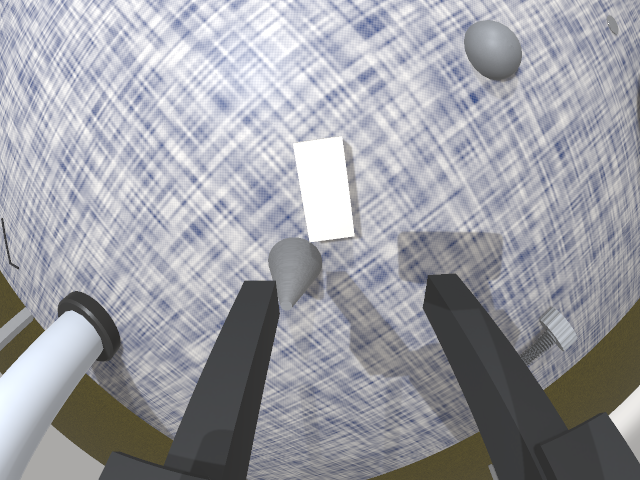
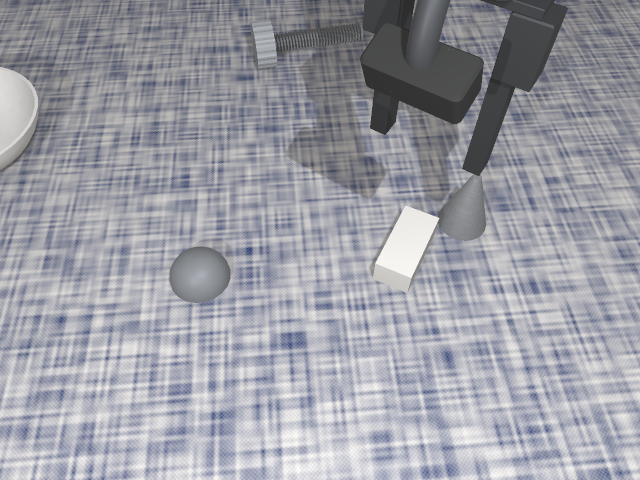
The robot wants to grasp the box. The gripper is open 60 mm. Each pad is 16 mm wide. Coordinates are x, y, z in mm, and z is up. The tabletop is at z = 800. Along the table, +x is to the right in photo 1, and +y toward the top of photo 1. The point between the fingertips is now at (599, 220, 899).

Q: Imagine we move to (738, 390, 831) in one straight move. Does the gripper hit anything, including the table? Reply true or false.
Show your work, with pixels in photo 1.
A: Path of the gripper's tip: (352, 293) to (536, 11)
Height above the table: 99 mm to 31 mm
Nothing is in the way.
Answer: false

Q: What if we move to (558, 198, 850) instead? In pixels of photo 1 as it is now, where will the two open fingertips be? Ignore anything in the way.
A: (226, 280) and (324, 279)

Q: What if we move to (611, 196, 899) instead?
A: (308, 340) and (437, 333)

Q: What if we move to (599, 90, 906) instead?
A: (295, 456) and (383, 453)

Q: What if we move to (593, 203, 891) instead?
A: (269, 315) and (399, 311)

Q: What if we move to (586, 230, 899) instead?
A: (245, 272) and (398, 268)

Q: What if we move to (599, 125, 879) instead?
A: (293, 398) and (385, 395)

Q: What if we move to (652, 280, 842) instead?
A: (388, 139) and (484, 145)

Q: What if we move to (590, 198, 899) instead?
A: (261, 335) and (395, 332)
